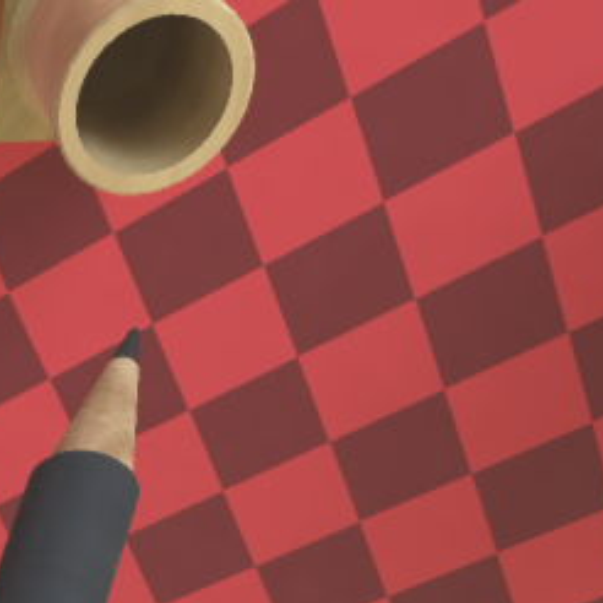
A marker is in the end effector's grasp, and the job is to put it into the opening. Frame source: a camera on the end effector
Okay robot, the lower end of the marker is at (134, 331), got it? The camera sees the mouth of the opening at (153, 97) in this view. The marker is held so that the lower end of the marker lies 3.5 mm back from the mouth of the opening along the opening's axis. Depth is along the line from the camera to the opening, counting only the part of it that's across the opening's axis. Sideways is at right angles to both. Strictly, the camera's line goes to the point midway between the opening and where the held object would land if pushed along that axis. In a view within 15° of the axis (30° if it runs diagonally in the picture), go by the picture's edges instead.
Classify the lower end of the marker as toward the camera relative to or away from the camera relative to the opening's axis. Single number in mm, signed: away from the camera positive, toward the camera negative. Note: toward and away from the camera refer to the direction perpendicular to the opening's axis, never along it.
+22

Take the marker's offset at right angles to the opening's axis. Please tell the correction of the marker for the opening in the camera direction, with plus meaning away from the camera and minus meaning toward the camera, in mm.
-22 mm

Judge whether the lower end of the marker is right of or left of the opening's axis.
left

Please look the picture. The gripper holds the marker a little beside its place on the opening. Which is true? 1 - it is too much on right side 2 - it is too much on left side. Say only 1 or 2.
2

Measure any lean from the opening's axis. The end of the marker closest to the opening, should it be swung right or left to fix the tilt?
It should be swung left.

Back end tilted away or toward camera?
away

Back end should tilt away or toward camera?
toward
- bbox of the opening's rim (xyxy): [75, 14, 232, 175]
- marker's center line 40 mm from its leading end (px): (54, 575)
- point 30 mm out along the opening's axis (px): (202, 170)
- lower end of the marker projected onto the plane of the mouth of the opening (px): (130, 321)
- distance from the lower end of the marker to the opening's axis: 25 mm
